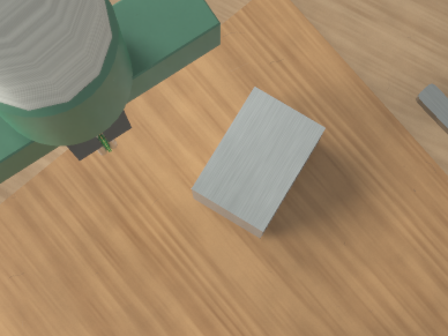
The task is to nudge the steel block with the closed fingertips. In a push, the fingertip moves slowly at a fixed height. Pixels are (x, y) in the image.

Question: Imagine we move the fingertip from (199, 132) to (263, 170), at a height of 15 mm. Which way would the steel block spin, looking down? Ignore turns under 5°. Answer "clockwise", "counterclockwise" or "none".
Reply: none
